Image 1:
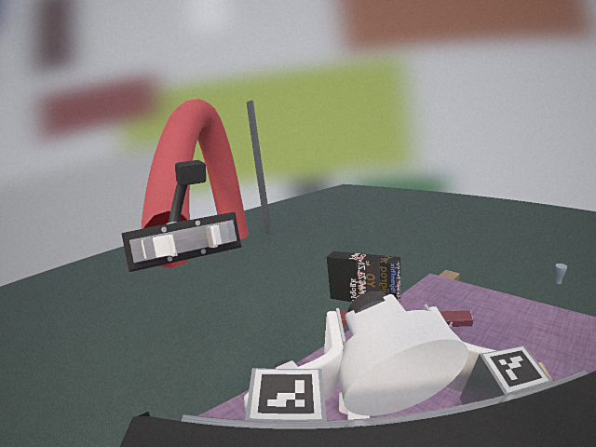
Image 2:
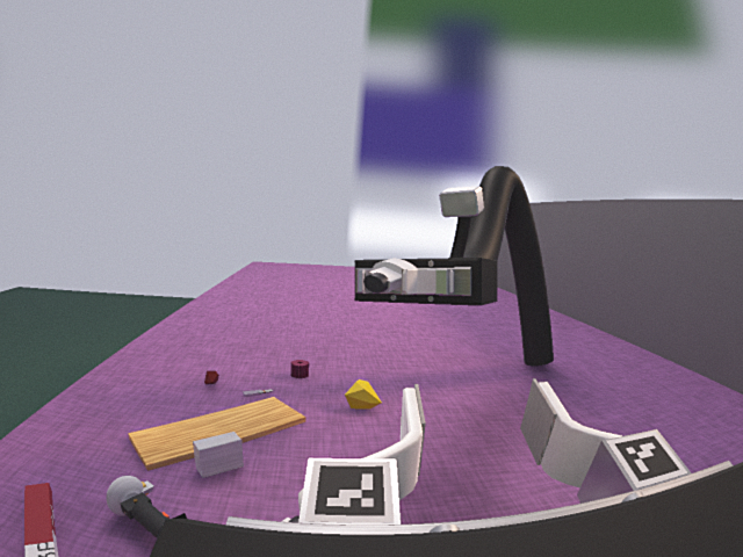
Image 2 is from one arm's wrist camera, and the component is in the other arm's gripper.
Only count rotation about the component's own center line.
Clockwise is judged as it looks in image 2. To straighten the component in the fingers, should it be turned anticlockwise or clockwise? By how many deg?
23.6° anticlockwise

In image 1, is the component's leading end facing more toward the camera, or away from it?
Away

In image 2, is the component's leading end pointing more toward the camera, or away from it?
Toward

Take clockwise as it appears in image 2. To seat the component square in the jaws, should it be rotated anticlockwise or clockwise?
Anticlockwise

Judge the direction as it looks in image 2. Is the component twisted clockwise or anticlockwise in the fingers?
Clockwise
